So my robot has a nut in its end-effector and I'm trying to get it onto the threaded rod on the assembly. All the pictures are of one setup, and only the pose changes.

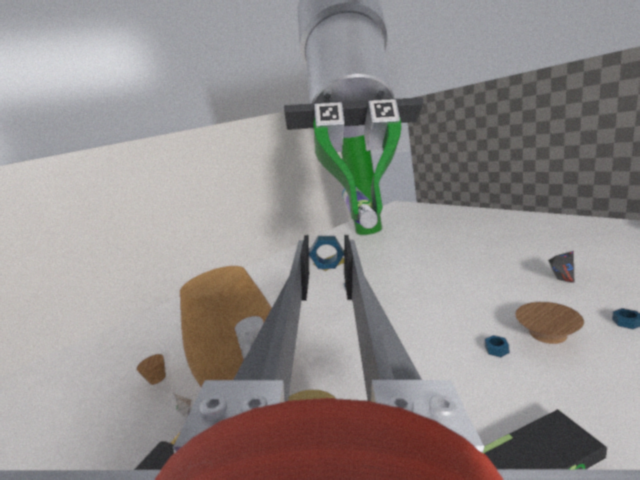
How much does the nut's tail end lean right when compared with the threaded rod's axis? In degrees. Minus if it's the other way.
-1

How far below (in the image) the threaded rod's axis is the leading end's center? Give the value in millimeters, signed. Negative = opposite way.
15.1
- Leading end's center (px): (326, 249)

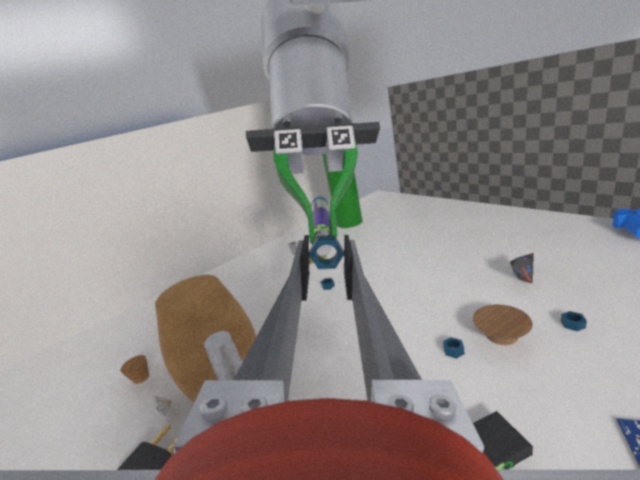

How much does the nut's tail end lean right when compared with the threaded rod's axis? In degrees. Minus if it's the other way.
-2

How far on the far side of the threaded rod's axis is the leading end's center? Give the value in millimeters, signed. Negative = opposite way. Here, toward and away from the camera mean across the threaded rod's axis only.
-4.7
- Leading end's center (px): (326, 249)

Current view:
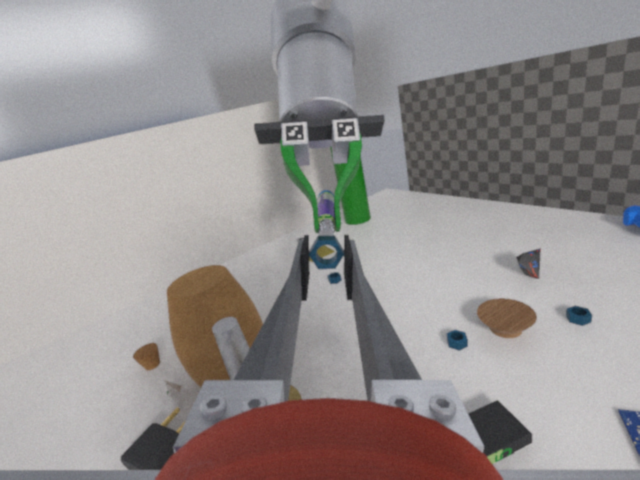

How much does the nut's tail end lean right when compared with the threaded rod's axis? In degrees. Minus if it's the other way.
0

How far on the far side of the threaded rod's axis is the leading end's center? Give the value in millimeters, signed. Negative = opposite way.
0.0
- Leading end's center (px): (326, 249)

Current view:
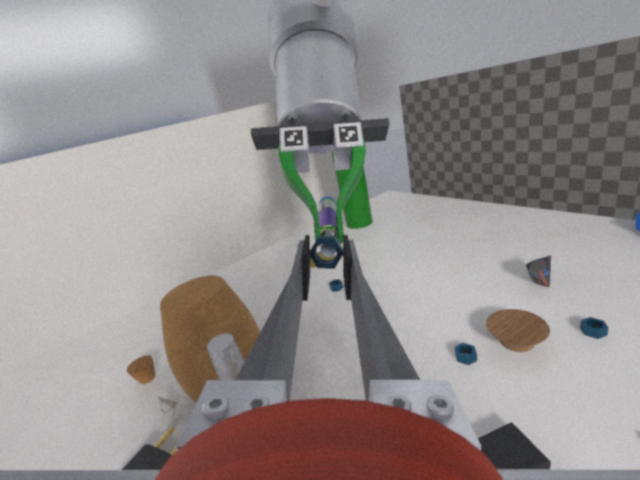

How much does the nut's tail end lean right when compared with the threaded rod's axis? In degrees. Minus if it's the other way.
-4

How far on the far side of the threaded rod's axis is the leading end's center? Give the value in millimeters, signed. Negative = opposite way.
-2.3
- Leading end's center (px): (327, 250)

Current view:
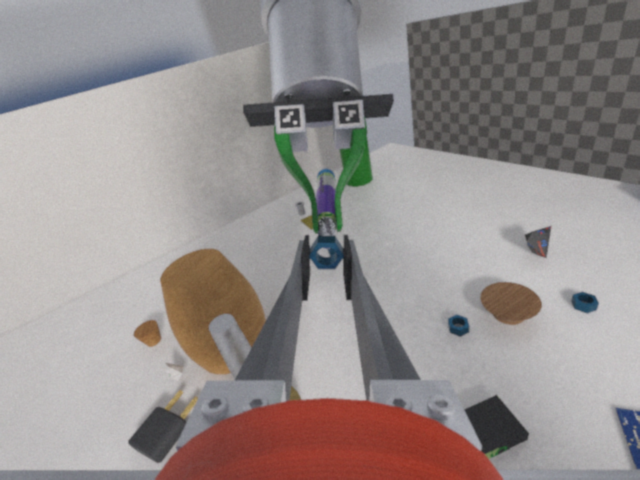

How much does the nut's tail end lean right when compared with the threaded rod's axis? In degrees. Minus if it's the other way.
0

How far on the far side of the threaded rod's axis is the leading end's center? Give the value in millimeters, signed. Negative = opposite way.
0.4
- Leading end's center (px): (326, 248)

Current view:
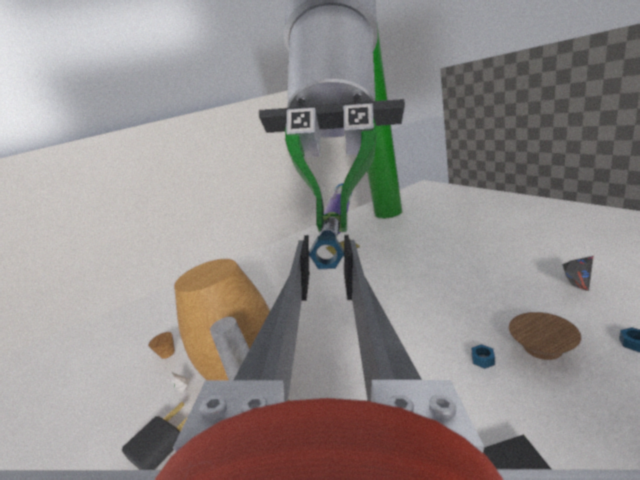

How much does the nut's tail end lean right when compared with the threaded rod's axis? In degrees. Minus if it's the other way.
6

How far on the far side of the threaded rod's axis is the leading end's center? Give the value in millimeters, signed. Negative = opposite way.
5.9
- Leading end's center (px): (326, 249)
